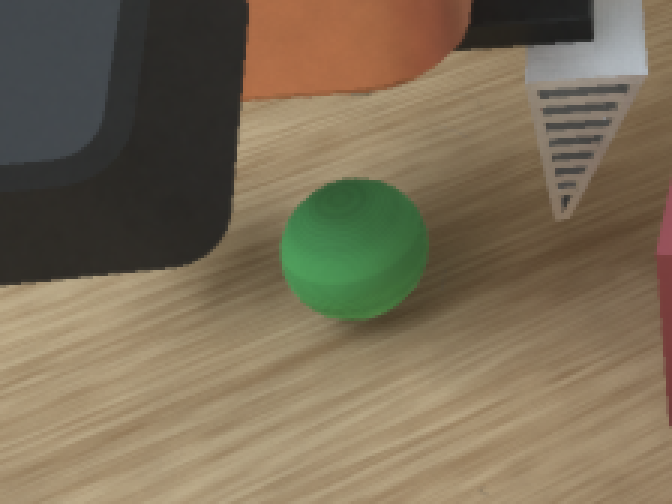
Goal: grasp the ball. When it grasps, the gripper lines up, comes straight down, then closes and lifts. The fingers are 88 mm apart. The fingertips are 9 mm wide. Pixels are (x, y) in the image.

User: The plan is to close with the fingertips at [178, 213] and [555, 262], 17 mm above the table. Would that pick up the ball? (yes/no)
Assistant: yes
